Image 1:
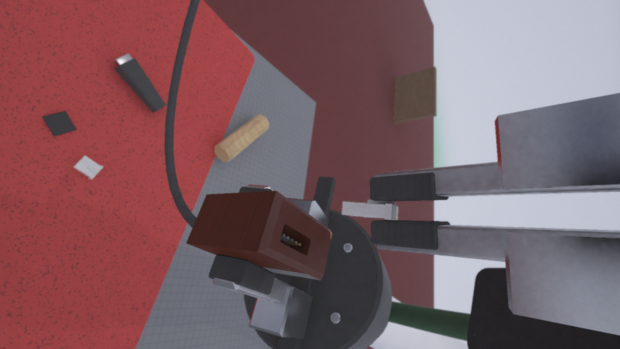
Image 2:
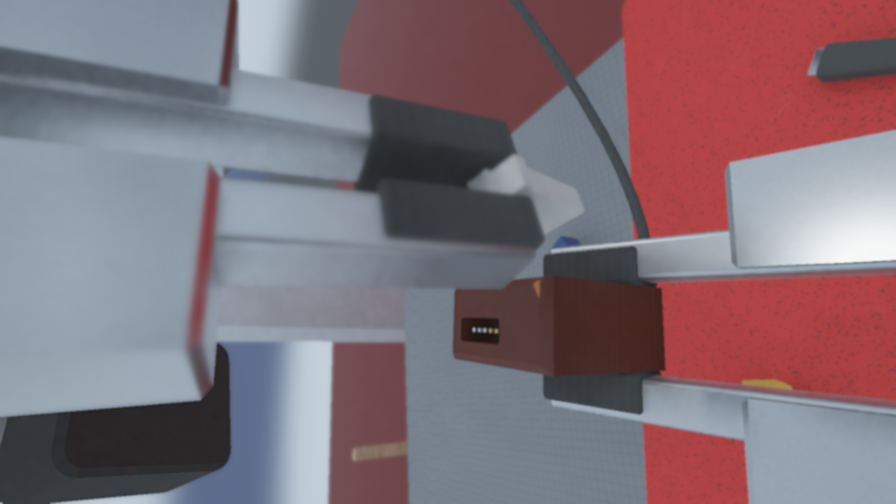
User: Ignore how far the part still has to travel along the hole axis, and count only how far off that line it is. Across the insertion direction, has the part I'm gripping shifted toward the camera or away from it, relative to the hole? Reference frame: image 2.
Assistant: It has shifted toward the camera.

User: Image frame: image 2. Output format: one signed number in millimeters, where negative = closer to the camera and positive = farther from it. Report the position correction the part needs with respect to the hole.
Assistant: 19.2

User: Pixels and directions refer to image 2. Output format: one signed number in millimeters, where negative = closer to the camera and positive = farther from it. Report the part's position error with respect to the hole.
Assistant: -19.2

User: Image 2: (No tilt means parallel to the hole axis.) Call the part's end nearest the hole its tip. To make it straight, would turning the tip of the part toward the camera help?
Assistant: Yes

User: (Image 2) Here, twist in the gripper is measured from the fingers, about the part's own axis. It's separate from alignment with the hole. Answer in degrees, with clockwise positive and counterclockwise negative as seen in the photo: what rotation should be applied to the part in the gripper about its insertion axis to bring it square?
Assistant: -2.7°

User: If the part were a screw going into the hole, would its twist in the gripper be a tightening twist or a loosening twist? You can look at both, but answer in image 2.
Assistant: It would be a tightening twist of 2.7 degrees.

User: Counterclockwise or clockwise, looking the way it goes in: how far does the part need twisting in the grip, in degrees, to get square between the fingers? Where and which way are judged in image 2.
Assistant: counterclockwise, 2.7 degrees

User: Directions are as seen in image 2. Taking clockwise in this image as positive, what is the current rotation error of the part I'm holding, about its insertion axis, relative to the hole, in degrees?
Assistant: -20.0°

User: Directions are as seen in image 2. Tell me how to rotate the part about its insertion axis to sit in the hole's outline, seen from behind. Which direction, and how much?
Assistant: Clockwise, 20.0 degrees

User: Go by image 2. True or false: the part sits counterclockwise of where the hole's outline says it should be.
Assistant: True.

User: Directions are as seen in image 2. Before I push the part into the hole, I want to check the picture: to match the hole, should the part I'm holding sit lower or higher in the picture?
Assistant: lower
